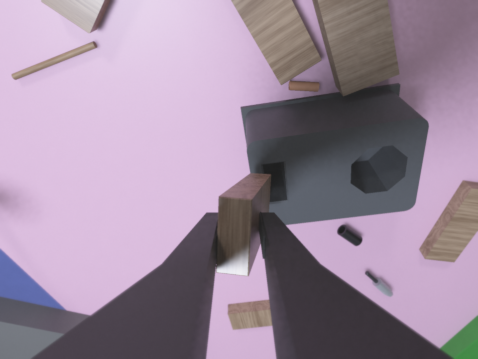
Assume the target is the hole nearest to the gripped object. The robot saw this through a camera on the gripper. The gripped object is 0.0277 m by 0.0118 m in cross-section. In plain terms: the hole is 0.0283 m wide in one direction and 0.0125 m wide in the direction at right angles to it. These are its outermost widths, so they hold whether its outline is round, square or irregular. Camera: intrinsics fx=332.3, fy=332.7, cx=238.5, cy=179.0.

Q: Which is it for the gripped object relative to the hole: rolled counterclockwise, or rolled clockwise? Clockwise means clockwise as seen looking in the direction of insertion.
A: Clockwise
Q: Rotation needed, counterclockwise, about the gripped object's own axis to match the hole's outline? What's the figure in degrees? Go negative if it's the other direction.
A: 9
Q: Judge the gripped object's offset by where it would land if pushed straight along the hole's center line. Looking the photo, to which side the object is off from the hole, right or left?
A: Left
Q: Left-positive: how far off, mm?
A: 10 mm
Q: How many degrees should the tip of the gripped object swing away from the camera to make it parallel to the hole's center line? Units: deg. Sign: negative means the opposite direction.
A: -28
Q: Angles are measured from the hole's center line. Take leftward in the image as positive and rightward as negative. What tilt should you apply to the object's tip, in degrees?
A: 6°
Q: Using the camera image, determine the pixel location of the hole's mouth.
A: (275,183)
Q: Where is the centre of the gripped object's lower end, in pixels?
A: (259,197)
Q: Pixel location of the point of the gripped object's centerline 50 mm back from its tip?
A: (245,218)
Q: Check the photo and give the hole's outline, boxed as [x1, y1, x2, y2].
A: [262, 162, 287, 203]
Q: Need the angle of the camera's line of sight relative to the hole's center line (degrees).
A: 35°
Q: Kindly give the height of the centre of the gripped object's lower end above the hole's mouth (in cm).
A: 1.4 cm
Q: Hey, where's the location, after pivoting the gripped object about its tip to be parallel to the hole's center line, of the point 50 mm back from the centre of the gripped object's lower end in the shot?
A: (265,264)
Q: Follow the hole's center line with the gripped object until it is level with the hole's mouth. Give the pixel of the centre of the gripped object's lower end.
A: (258,184)
